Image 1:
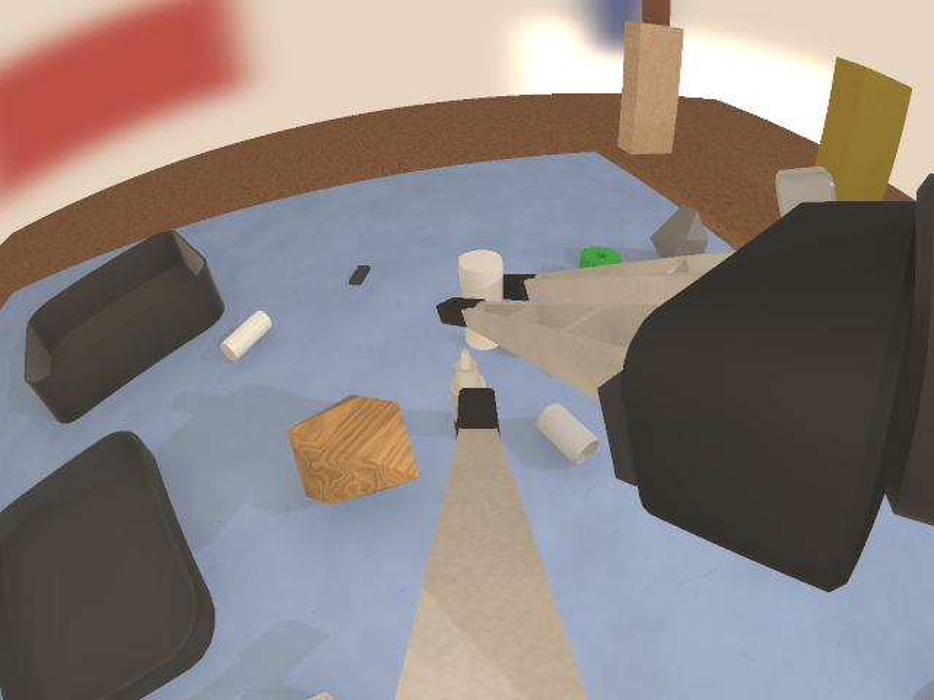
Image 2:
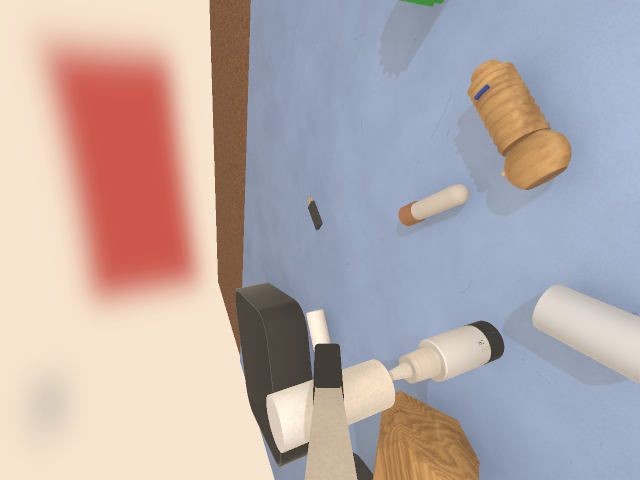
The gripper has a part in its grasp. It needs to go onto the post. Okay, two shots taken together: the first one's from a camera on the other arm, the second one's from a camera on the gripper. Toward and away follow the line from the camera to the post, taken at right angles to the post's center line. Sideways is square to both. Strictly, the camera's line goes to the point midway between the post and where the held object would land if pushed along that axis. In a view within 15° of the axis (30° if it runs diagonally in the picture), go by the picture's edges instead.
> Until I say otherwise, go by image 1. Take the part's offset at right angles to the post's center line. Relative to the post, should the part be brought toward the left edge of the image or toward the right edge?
It should be brought toward the left edge.
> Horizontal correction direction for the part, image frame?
left
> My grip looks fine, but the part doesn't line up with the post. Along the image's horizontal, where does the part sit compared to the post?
To the right of it.
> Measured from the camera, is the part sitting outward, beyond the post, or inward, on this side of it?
Inward
